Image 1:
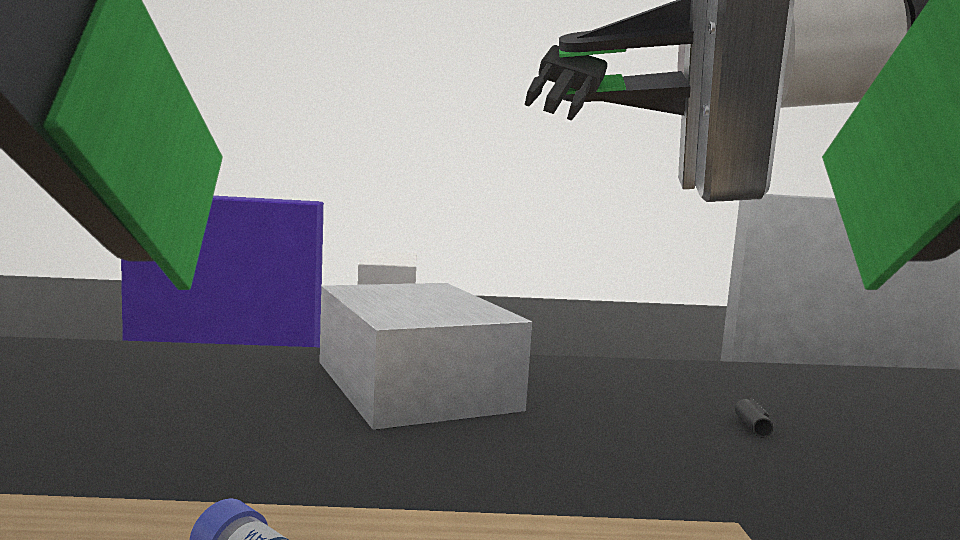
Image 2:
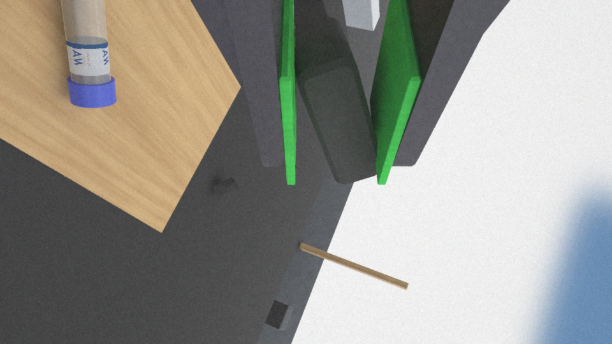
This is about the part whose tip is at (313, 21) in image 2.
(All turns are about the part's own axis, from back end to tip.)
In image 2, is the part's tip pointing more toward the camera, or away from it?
Away
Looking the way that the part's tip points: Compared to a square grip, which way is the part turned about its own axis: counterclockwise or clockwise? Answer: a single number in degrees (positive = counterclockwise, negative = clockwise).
18
